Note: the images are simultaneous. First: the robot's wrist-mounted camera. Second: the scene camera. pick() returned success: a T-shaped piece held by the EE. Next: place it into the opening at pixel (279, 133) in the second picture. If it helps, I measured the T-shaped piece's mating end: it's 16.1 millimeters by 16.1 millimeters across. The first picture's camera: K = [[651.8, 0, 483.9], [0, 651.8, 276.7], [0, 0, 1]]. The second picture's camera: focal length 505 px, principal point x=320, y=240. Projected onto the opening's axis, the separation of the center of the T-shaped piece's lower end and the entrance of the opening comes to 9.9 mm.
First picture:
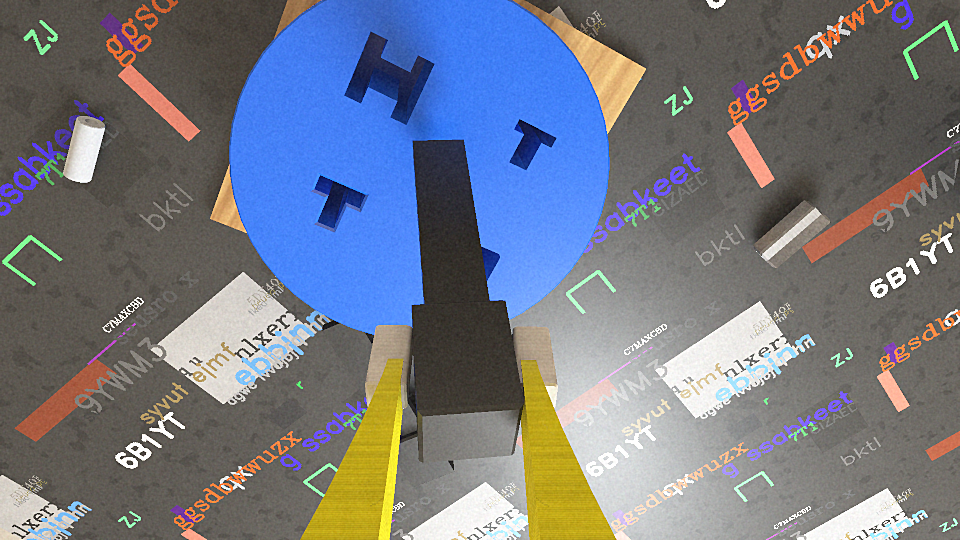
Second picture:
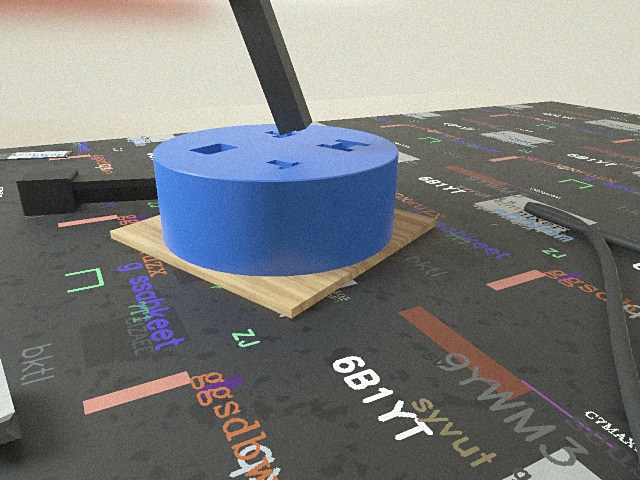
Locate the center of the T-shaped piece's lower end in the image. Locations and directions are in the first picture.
x=438, y=160

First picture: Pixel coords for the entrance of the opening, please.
x=333, y=206

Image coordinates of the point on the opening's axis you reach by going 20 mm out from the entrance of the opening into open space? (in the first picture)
x=327, y=229

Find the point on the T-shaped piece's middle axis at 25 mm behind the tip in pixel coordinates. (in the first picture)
x=444, y=212

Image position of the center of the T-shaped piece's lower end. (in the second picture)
x=295, y=130

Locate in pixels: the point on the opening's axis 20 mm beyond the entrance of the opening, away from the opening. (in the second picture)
x=278, y=99

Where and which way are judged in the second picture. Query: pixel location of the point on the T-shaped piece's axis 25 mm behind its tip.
x=277, y=82

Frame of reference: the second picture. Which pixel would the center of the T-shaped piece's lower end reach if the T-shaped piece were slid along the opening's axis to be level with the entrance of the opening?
x=295, y=148

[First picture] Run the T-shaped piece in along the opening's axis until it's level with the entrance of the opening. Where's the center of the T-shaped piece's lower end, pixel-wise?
x=437, y=151

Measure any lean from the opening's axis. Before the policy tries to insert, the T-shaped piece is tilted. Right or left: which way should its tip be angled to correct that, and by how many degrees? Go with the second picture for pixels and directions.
Left, 20 degrees

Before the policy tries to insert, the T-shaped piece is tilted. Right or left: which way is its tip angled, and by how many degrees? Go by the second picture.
Right, 20 degrees

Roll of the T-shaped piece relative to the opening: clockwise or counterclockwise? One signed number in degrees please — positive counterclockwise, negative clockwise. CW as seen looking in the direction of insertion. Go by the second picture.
26

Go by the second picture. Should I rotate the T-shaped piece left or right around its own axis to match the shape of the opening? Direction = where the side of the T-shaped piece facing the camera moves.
left

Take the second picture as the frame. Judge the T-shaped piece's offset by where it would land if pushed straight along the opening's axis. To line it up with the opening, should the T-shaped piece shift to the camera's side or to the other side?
the other side

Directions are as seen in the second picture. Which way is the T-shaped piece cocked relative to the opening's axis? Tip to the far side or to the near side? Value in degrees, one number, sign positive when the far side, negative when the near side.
-3

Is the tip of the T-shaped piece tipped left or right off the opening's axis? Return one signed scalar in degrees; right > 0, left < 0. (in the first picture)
-5

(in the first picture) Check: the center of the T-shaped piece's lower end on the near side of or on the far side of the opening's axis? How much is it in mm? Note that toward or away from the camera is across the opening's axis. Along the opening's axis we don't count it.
24.6 mm to the near side

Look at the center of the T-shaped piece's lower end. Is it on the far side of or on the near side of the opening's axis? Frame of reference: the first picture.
near side

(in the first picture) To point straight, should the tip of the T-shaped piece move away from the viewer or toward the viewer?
away

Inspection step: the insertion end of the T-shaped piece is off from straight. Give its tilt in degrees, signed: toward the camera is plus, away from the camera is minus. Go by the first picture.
19°
